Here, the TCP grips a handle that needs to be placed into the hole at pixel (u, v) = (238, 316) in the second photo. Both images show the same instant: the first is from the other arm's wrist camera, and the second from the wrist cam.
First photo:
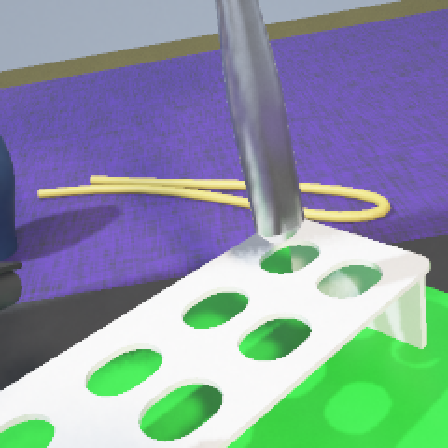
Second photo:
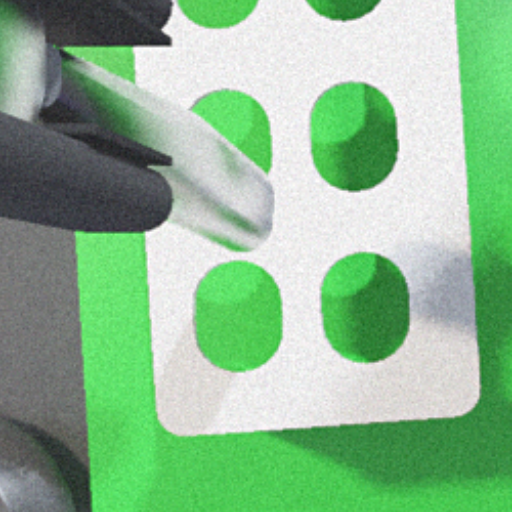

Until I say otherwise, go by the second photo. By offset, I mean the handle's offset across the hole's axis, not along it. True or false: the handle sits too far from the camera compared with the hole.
False

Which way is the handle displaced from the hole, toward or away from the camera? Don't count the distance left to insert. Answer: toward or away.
toward

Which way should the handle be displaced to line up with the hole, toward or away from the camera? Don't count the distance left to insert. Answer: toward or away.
away

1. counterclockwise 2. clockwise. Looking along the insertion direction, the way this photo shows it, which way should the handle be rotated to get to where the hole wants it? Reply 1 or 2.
1

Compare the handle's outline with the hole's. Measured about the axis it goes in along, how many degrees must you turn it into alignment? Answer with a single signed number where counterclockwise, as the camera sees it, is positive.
+5.5 degrees

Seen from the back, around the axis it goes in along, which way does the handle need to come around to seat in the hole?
Counterclockwise

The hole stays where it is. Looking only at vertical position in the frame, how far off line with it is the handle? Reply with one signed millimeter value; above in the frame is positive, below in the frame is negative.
+20 mm

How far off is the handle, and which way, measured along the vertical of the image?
20 mm toward the top

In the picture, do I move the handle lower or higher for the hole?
Move it lower in the picture.

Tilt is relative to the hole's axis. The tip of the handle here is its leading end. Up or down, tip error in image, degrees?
Down 2.1°
